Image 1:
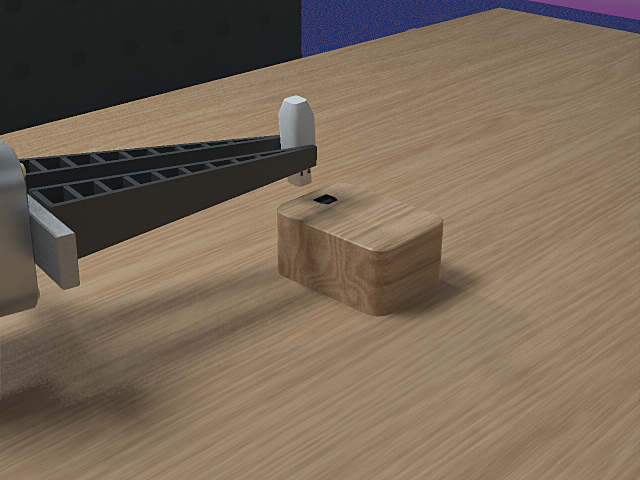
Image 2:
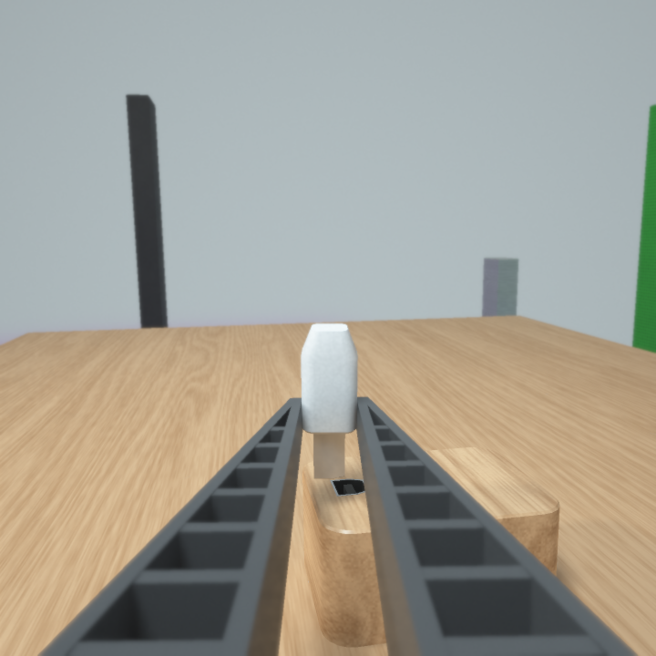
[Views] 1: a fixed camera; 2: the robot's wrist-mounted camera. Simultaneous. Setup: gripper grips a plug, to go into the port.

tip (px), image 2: (329, 471)
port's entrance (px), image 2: (350, 486)
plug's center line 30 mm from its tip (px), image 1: (296, 113)
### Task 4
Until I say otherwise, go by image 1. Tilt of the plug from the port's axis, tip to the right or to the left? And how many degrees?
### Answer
right, 3.3°
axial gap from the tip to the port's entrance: 8.1 mm
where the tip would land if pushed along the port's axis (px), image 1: (301, 200)
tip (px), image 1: (300, 182)
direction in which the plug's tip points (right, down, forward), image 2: [0.00, 0.97, 0.24]
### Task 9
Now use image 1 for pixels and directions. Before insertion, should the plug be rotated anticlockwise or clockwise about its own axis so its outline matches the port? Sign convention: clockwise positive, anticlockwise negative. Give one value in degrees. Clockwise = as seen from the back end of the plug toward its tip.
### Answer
-10.1
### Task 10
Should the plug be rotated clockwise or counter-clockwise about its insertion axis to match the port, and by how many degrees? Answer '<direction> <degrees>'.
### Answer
counter-clockwise 10.1
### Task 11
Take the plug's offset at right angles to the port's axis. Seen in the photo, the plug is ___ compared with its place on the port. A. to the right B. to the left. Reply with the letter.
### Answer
B
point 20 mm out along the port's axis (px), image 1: (326, 154)
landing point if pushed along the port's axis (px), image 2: (329, 502)
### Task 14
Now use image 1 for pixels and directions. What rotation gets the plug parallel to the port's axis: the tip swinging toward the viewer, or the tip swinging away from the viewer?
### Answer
toward
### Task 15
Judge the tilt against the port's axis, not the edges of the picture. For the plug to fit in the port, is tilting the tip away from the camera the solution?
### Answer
No
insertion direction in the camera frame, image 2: [0.01, 0.99, 0.16]
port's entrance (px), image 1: (326, 199)
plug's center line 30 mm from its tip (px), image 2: (329, 351)
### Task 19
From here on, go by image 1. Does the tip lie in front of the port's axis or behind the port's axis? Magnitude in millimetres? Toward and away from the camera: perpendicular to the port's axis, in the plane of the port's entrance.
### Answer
in front, 1.0 mm
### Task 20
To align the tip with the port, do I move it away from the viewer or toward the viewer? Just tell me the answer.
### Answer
away
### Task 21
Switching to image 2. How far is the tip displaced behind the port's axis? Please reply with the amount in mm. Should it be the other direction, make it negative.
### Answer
-9.0
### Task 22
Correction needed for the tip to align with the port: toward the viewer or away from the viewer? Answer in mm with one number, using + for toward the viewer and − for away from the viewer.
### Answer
-9.0
